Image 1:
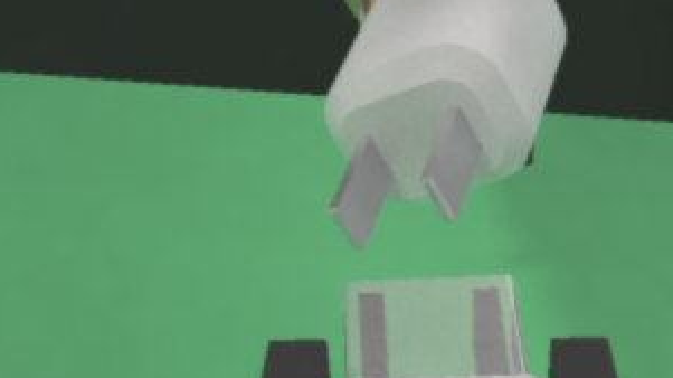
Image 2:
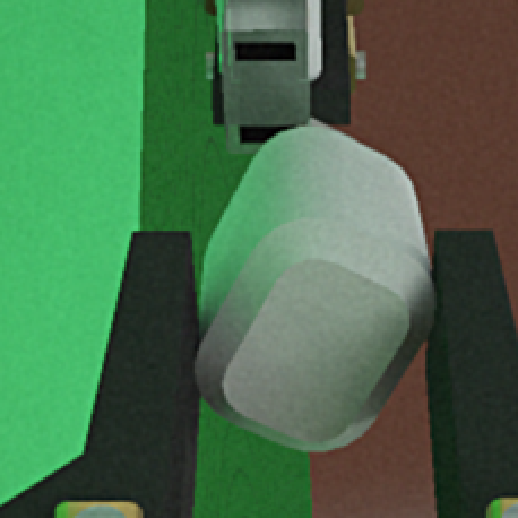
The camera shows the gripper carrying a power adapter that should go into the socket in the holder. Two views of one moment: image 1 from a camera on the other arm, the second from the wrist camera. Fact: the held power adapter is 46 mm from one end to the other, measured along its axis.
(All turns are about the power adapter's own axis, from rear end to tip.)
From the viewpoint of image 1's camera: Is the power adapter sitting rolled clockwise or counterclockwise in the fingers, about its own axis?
Counterclockwise
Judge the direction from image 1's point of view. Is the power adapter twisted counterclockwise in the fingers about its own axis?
Yes
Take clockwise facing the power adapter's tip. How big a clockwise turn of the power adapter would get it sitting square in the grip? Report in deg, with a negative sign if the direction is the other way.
28
